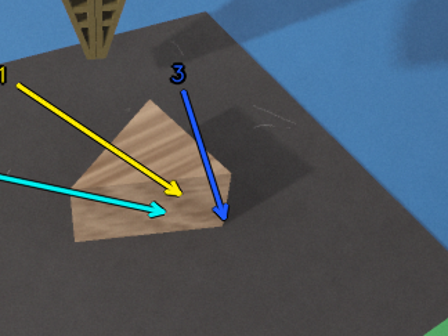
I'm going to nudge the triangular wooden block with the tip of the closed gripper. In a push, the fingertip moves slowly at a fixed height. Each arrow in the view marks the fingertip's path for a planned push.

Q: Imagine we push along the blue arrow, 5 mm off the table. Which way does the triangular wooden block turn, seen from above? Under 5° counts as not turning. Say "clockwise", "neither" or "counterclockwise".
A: clockwise
